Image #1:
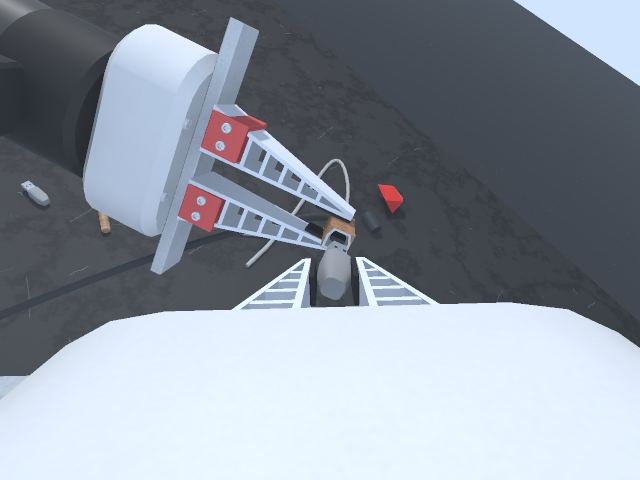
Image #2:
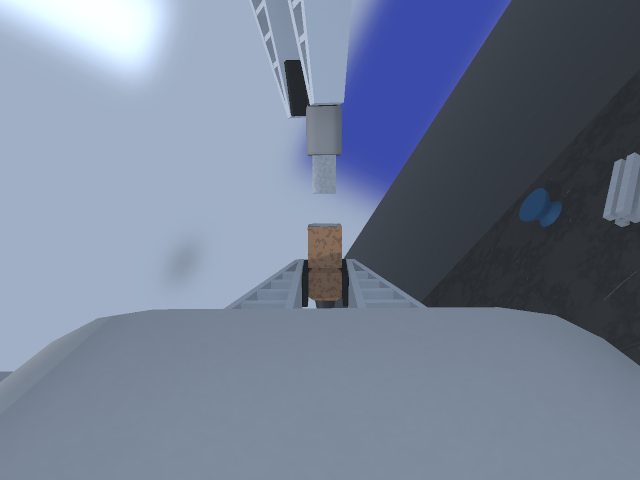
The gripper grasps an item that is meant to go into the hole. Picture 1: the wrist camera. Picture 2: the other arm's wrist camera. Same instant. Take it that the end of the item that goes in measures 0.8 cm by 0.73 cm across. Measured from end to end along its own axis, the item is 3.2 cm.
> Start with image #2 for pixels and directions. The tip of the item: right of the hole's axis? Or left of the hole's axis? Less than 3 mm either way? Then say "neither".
neither
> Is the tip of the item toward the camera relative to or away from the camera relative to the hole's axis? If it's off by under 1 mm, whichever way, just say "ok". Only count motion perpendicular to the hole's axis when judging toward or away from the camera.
ok
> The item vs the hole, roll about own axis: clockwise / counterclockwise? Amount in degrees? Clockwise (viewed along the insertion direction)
0°
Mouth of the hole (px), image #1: (337, 241)
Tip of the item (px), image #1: (336, 250)
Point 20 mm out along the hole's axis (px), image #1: (336, 261)
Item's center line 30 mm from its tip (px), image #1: (333, 286)
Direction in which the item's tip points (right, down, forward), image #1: [0.08, -0.37, 0.93]
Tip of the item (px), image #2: (324, 193)
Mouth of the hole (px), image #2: (324, 225)
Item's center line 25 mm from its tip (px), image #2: (323, 112)
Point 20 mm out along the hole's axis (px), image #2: (324, 162)
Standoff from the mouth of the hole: 10 mm
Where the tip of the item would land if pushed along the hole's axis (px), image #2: (324, 225)
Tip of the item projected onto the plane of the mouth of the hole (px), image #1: (337, 241)
